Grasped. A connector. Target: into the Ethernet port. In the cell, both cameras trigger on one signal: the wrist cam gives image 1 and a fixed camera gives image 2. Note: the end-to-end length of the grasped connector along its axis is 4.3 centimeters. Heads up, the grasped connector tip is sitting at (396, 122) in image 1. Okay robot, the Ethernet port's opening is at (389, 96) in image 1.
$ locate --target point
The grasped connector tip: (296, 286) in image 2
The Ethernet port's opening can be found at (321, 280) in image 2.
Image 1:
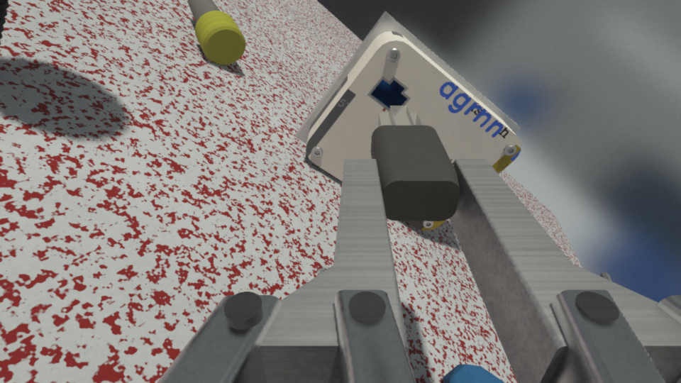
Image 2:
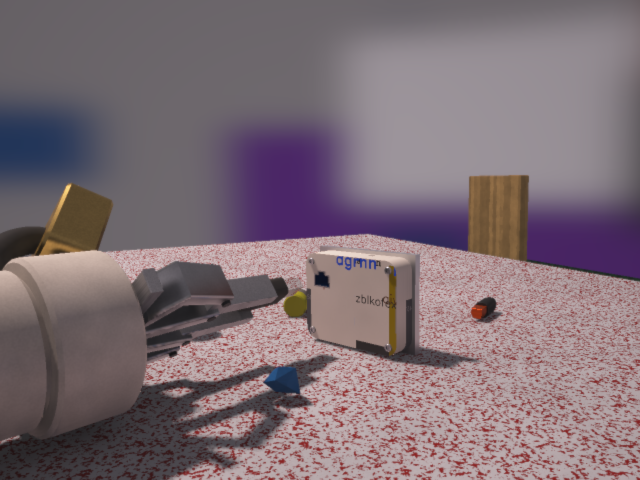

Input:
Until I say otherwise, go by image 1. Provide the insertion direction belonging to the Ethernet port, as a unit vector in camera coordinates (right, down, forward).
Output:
[0.01, -0.55, 0.83]

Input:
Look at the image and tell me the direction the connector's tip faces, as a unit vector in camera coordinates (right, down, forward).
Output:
[0.01, -0.55, 0.83]

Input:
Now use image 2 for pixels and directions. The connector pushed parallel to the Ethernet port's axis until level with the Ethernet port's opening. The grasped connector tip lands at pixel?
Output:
(321, 280)

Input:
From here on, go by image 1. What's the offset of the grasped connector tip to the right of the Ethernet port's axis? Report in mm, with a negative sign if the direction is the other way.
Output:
0

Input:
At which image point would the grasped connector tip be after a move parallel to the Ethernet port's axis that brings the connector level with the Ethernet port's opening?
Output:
(389, 96)

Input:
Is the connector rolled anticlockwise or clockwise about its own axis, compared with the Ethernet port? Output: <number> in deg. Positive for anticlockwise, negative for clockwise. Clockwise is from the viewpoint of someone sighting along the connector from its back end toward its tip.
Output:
36

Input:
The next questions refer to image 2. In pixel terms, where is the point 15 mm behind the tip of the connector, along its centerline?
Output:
(278, 290)

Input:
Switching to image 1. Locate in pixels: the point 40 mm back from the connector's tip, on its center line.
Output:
(418, 194)

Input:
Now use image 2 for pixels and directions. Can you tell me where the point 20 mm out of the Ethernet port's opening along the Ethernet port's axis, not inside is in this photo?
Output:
(300, 285)
